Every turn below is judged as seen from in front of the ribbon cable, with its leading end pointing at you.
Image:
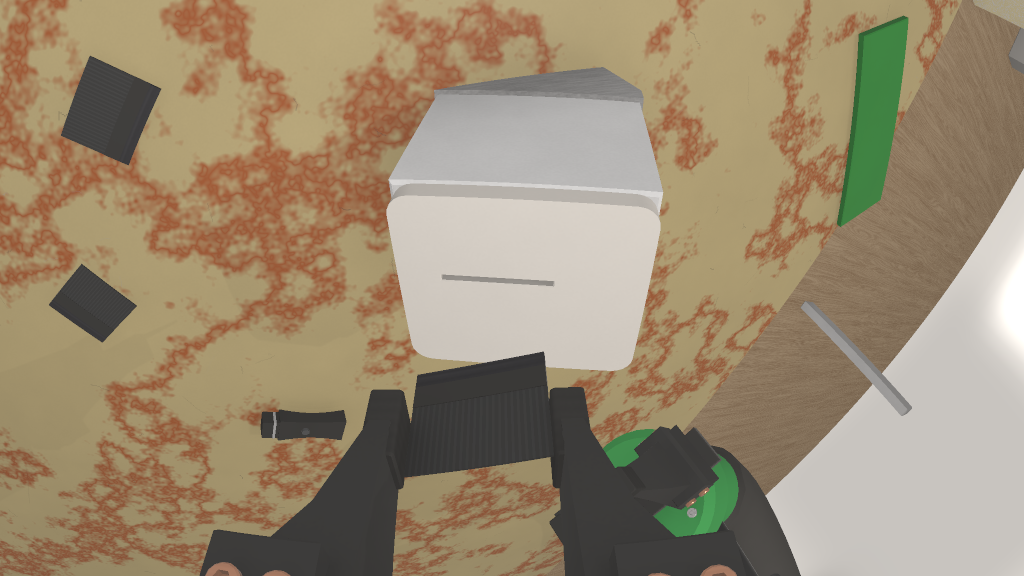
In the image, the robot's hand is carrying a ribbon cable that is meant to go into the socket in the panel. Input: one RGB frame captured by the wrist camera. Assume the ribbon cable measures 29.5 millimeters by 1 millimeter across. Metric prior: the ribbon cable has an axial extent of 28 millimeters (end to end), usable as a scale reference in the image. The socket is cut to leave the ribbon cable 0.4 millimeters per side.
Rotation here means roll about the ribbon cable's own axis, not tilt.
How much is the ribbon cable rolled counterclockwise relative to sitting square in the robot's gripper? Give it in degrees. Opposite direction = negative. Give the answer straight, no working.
-13
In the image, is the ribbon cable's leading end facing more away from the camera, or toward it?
Away
